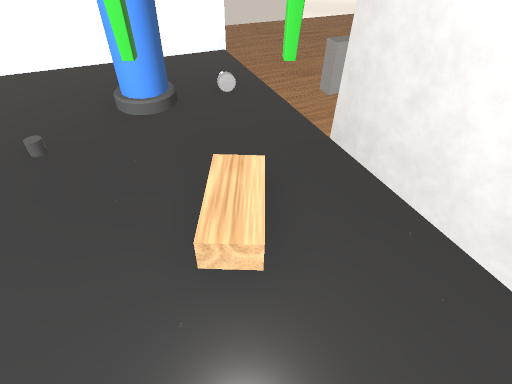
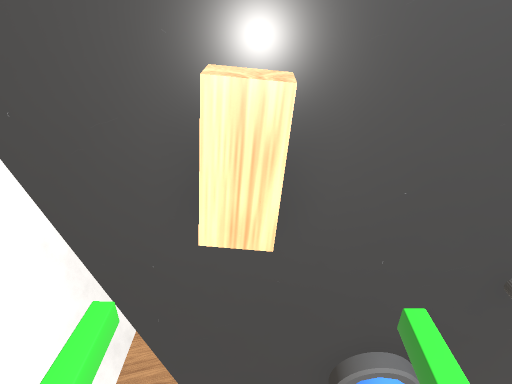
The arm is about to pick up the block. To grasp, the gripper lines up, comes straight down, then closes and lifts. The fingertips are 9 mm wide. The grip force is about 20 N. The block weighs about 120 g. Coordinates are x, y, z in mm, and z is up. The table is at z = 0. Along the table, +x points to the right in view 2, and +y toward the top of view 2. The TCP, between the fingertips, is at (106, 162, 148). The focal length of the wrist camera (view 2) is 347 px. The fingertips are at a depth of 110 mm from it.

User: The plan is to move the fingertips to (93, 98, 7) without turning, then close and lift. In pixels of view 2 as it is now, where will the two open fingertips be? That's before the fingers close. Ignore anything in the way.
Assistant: (184, 224) and (302, 226)

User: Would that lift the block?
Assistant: Yes.

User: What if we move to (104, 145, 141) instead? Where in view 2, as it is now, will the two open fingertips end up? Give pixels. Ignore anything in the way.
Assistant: (126, 329) and (378, 335)

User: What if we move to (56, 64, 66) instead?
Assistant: (116, 316) and (251, 319)
